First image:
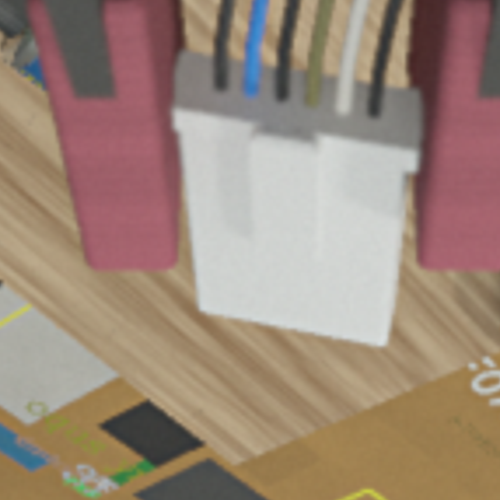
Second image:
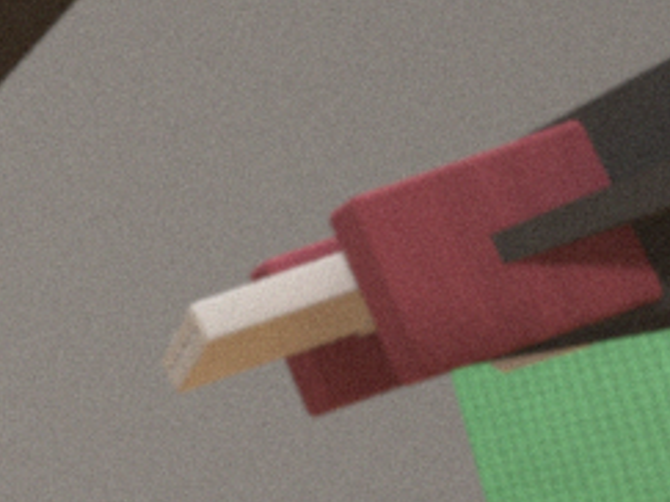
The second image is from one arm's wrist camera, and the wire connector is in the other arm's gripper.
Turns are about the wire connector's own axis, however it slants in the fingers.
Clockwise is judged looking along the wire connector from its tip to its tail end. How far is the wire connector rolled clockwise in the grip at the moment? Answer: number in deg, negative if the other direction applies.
-13
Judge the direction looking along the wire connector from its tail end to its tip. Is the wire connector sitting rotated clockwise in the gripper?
Yes
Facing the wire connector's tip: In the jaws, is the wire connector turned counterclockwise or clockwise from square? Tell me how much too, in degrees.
13° counterclockwise
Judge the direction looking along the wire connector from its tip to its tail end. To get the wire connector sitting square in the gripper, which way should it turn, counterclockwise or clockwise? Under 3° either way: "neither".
Clockwise
